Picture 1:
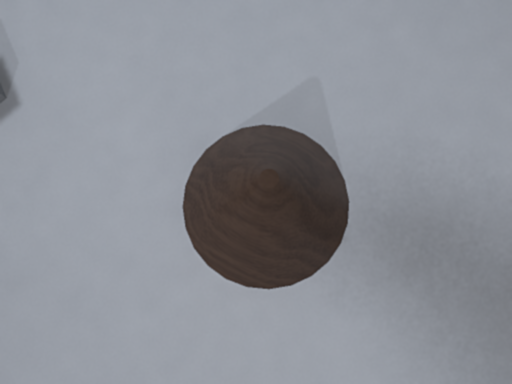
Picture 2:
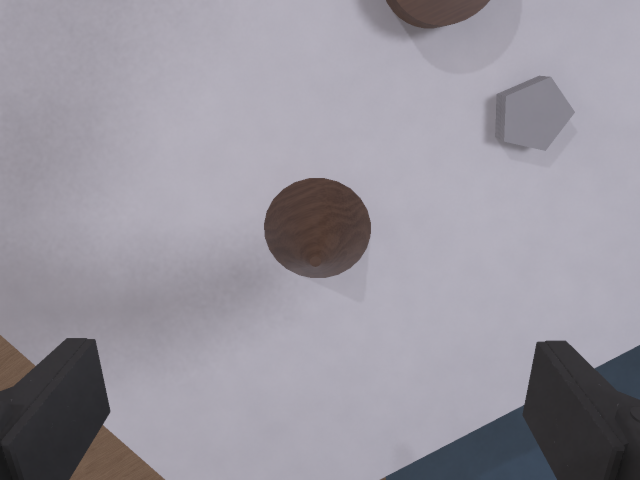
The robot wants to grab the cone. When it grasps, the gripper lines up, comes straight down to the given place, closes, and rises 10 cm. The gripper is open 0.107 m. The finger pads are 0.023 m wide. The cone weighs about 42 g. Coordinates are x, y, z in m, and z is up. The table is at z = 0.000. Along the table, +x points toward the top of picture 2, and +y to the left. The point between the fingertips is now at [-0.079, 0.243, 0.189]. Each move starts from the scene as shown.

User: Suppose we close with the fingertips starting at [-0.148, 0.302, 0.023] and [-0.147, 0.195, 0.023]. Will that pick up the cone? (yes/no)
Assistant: no

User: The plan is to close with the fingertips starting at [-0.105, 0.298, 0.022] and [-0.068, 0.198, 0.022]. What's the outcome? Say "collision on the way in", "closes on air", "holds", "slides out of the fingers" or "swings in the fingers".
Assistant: slides out of the fingers
